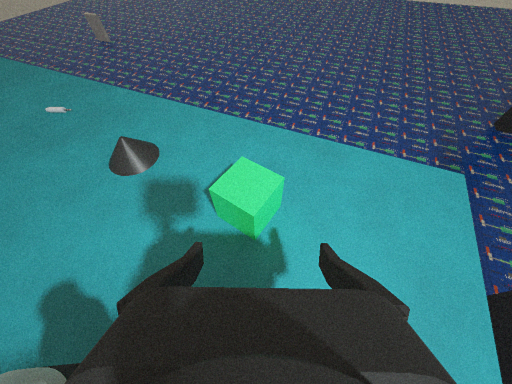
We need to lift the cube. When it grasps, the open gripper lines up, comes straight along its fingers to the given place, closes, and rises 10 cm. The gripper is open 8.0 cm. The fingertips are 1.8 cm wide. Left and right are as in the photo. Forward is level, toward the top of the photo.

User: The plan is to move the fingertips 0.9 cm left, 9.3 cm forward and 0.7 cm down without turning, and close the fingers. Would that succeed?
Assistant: No

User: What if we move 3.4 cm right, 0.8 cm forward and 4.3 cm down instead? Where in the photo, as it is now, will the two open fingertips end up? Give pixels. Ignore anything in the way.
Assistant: (254, 260) and (346, 262)

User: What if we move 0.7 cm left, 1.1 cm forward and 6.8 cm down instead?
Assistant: (212, 266) and (294, 267)

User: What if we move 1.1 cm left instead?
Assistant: (187, 253) and (303, 255)

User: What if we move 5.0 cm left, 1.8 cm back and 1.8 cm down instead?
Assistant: (134, 287) and (246, 289)
